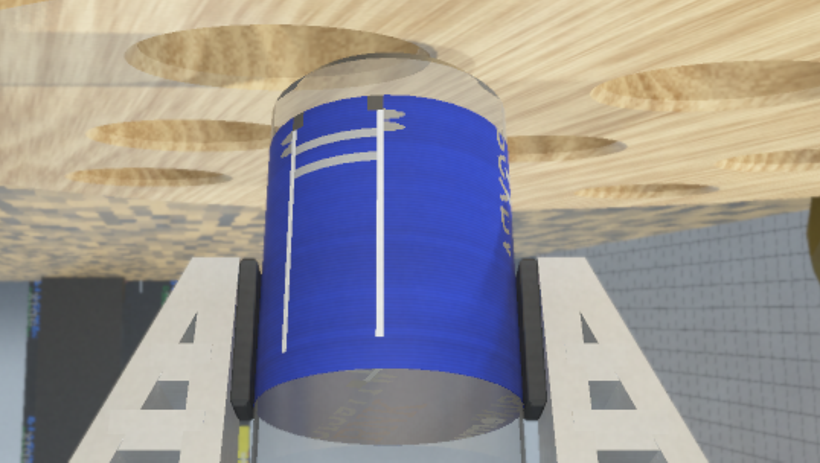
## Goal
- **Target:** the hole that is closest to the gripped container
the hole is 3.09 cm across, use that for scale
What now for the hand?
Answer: Swing the gripped container's rear end 21° further from the camera, pivoting on its leading end. Move the gripped container 12.0 mm to the left. Then push it straight in.
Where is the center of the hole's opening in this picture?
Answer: [279, 61]
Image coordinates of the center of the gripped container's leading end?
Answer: [388, 105]
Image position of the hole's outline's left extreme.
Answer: [138, 61]
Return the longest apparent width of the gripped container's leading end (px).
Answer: 194
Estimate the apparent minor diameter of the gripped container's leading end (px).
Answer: 99
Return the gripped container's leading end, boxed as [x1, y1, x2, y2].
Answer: [292, 52, 485, 151]
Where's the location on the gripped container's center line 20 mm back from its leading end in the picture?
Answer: [388, 275]
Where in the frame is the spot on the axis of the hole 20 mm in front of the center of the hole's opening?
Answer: [277, 243]
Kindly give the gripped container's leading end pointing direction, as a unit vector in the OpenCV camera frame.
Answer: [0.00, -0.86, 0.52]
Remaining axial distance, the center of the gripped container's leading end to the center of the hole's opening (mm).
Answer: 4.9 mm
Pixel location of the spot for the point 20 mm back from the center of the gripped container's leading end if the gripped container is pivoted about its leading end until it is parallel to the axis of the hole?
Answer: [390, 289]
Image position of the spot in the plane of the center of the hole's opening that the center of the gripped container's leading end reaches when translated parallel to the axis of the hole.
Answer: [388, 62]
